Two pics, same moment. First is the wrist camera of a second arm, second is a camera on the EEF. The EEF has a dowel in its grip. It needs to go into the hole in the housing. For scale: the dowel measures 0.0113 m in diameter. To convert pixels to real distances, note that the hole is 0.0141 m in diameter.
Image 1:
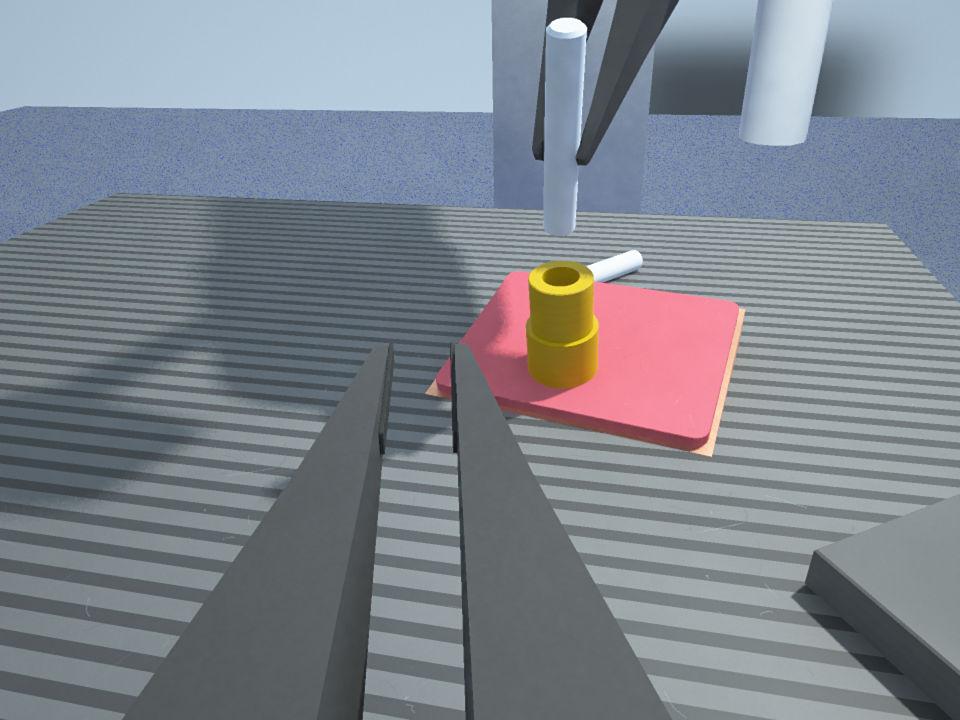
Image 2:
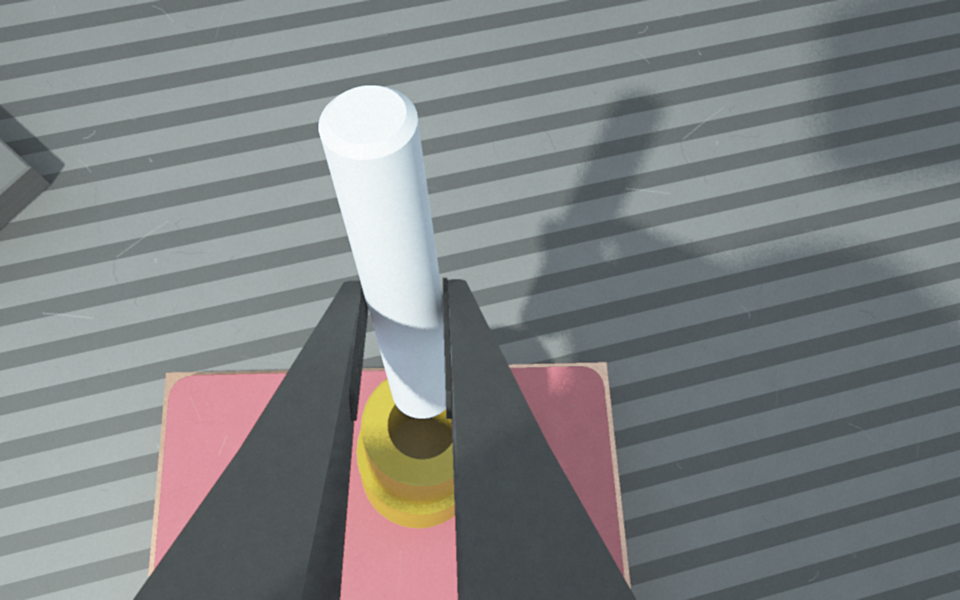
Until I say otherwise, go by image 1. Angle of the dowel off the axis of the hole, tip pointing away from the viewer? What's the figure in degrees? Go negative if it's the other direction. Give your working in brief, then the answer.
If it were straight, the dowel would be seen about 62° from end-on
It's seen about 51° from end-on
Its back end leans 62 - 51 = 11° toward the viewer, so its tip points away from the viewer
=> 11
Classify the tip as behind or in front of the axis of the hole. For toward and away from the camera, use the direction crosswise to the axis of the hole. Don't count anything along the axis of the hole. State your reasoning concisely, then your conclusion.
Image 1: tip at [559, 228], hole at [560, 276]
Image 2: tip at [424, 391], hole at [422, 424]
Let g be the gap along the axis, d the offset away from image 1's camera, and s the offset to the right in image 1
s ≈ -0.3 mm
In image 1 it looks 17.0 mm out along the axis: 0.85 g + 0.52 d = 17.0
In image 2 it looks 5.9 mm out along the axis: 0.25 g - 0.89 d - 0.39 s = 5.9
Solving: g = 20.5 mm, d = -0.8 mm
=> In front
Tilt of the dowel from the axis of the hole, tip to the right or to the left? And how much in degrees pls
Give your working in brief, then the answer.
Tip at [559, 228]
50 mm back along its center line: [563, 96]
If it were straight, that would be at [556, 83]
The difference has a component of 7.5 px to the right
At about 3.3 px/mm, that's 7.5 / 3.3 = 2.3 mm
Its back end leans asin(2.3 / 50) = 3° that way, so its tip points to the left
=> 3 degrees left
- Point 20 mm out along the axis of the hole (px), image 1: [559, 228]
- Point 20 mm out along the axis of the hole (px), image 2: [424, 396]
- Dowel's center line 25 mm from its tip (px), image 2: [409, 321]
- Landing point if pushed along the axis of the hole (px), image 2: [422, 421]
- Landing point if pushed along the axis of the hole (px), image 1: [560, 277]
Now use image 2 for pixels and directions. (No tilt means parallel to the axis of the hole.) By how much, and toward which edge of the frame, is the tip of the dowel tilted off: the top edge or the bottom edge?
9° toward the bottom edge
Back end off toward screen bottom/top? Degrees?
Toward screen top, 9°
